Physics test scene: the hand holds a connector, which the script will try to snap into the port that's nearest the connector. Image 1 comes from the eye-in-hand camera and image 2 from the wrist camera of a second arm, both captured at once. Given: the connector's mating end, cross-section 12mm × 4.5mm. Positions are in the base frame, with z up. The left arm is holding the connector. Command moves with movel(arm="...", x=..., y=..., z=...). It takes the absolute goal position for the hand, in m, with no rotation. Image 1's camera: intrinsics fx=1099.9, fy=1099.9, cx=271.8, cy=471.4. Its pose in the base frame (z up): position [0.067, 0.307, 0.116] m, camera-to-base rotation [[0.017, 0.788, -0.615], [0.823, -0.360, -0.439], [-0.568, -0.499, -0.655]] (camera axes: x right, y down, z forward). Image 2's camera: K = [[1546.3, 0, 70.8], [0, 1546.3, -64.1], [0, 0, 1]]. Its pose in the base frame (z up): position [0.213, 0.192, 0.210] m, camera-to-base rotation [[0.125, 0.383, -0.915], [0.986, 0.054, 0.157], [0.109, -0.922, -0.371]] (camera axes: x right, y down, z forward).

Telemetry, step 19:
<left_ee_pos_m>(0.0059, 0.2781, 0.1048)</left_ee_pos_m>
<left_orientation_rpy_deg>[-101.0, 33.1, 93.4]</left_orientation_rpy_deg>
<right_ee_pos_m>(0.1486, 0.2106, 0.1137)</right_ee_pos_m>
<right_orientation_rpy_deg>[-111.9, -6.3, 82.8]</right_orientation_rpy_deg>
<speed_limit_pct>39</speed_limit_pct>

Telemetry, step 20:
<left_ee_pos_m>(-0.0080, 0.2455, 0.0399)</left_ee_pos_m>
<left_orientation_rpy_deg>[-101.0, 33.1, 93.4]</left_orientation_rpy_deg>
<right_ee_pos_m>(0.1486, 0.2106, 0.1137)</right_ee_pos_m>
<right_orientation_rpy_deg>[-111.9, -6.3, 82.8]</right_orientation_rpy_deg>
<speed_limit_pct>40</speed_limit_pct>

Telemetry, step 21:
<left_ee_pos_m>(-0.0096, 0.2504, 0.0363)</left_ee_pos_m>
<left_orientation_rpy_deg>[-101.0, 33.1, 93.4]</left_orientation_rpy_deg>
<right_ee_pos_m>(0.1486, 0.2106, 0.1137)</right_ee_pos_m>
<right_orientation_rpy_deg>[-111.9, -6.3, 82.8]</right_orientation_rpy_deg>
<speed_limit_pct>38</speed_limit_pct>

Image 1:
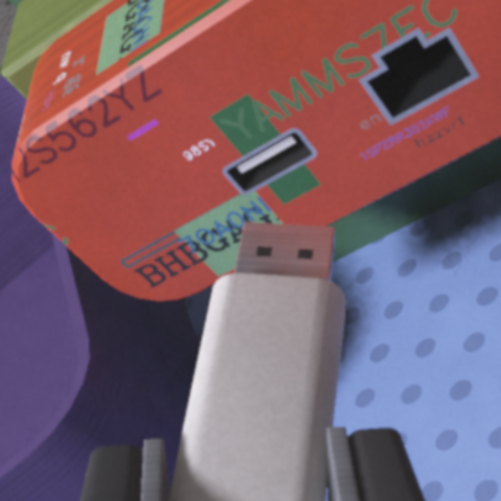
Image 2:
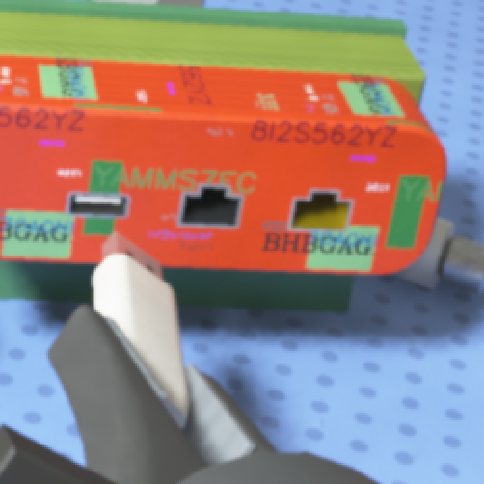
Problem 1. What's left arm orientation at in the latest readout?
[-101.0, 33.1, 93.4]

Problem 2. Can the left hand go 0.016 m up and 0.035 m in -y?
movel(arm="left", x=-0.0096, y=0.2154, z=0.0523)

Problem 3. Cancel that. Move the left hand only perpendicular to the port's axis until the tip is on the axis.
movel(arm="left", x=-0.0097, y=0.2460, z=0.0351)

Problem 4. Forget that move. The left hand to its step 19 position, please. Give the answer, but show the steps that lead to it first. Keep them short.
Now at (-0.0096, 0.2504, 0.0363)
Move by (0.0155, 0.0277, 0.0685)
x: -0.0096 + 0.0155 = 0.0059
y: 0.2504 + 0.0277 = 0.2781
z: 0.0363 + 0.0685 = 0.1048
Answer: movel(arm="left", x=0.0059, y=0.2781, z=0.1048)
